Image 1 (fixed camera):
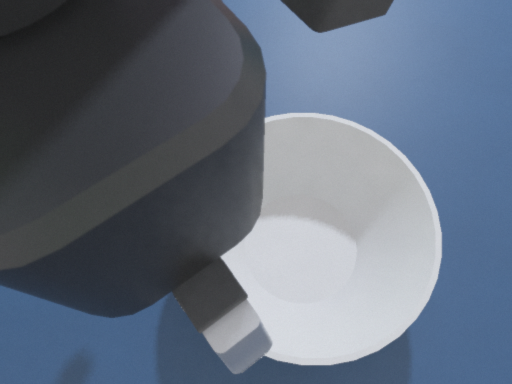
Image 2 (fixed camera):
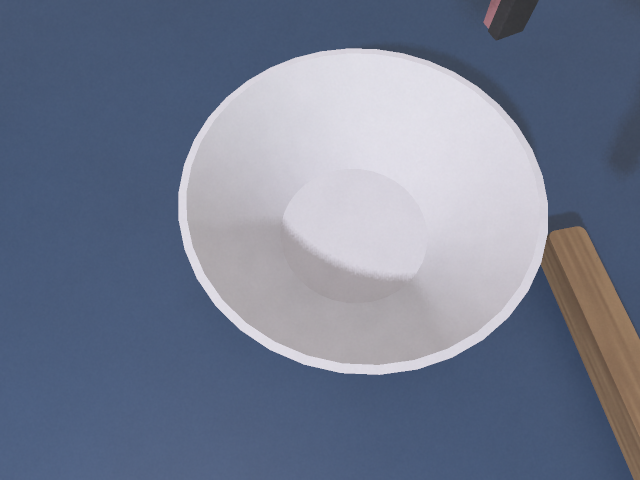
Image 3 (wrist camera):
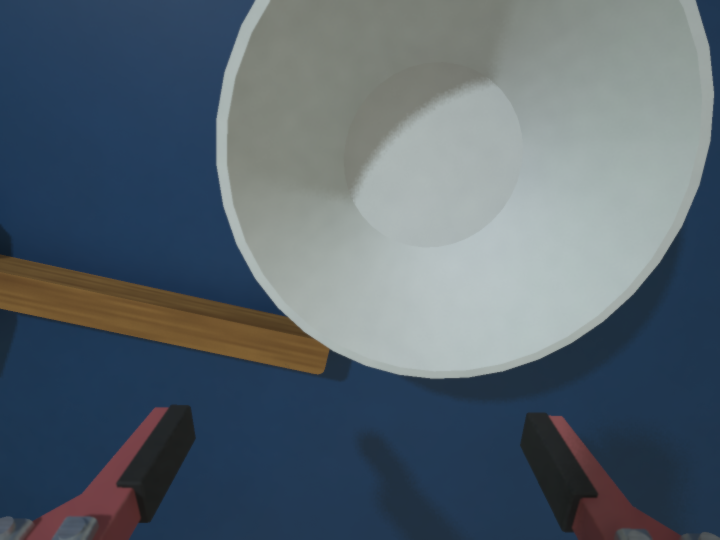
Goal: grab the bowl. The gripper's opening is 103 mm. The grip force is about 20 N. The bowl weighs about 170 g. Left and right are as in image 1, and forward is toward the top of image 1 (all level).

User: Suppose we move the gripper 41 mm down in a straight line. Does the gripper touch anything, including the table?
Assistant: Yes
